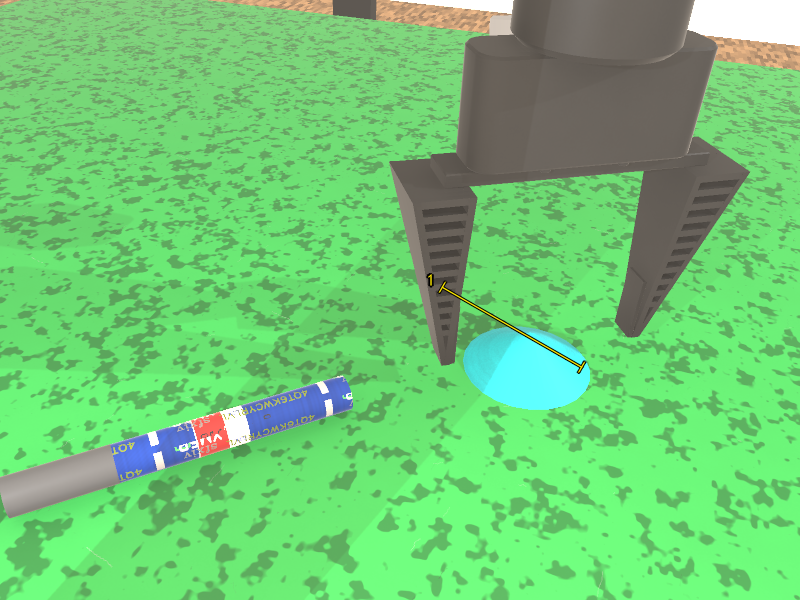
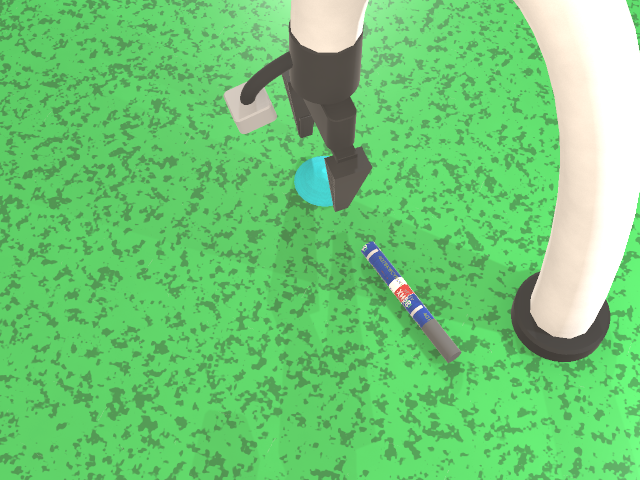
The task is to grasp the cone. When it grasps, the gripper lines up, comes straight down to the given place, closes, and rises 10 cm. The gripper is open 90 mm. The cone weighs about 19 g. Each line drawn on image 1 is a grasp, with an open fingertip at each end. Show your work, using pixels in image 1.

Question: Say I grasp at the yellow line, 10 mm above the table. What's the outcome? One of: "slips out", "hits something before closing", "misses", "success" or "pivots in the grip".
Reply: Open fingertips: (442, 287) and (581, 367)
Way in: clear.
The fingers overlap it by 8 mm from their tips.
They meet a corner or a slope.
That's too steep for friction to hold.
Answer: slips out
